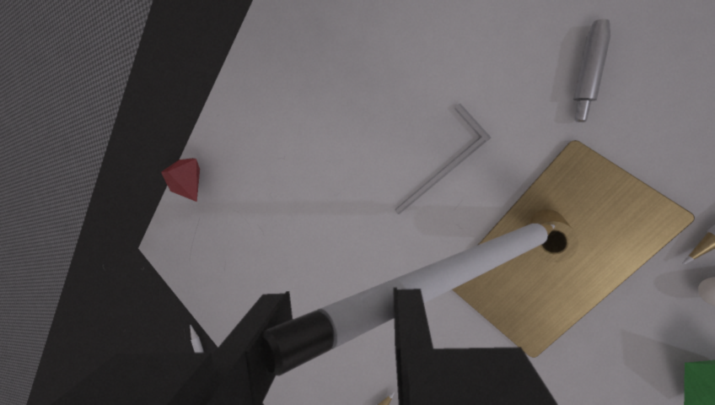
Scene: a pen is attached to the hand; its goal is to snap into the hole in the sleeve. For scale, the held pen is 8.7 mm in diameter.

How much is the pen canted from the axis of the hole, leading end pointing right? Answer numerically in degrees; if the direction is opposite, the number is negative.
25

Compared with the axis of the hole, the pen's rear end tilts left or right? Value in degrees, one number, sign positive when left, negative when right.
25

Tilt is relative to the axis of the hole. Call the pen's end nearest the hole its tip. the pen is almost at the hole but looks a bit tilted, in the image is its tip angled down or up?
its tip is angled up.

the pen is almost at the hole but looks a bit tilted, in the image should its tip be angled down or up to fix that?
its tip should be angled down.

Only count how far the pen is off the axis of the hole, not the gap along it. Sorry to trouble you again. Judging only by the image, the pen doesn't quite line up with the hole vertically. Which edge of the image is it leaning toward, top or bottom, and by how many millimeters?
Top, 7.3 mm

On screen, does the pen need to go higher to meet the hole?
No

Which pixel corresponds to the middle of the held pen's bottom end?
[553, 226]

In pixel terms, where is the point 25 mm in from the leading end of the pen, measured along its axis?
[527, 237]

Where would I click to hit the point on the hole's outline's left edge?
[541, 240]

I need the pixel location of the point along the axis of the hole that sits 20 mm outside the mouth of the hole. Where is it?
[558, 253]

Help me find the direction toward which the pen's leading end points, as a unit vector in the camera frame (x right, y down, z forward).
[0.77, -0.14, 0.63]

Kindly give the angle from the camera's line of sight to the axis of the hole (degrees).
13

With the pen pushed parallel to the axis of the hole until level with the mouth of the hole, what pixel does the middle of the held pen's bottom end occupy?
[553, 225]
